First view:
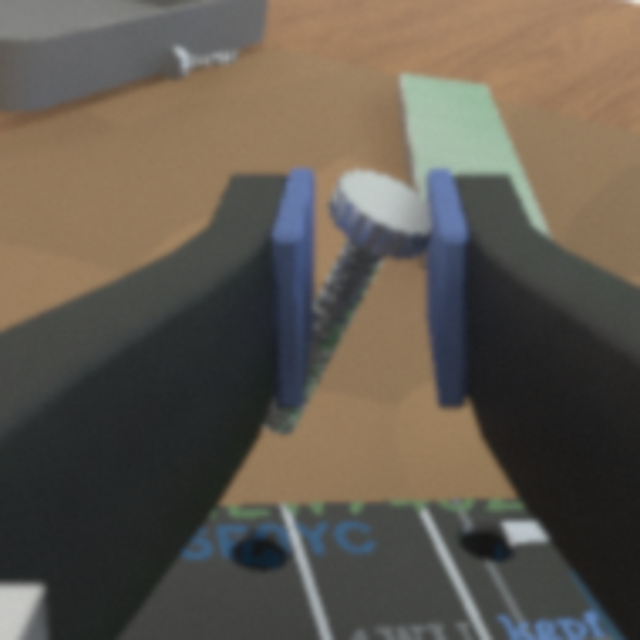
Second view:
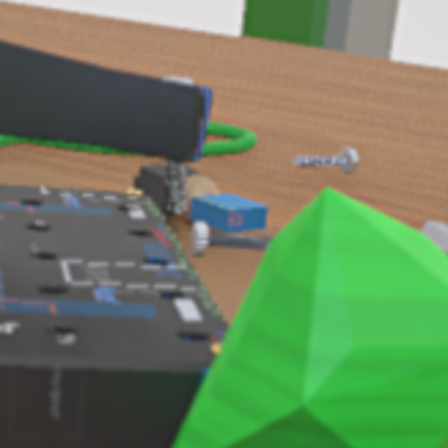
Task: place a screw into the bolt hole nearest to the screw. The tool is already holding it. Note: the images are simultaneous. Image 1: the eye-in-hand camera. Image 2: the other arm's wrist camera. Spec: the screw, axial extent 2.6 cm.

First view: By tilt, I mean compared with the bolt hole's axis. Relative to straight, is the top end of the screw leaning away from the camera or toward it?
It leans 8 degrees toward the camera.
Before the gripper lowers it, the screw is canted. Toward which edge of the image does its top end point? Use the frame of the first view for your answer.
Right
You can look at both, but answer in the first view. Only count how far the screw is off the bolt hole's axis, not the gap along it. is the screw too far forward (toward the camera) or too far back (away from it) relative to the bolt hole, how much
too far back, 3.7 mm
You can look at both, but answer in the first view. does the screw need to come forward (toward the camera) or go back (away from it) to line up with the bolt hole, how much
forward, 3.7 mm
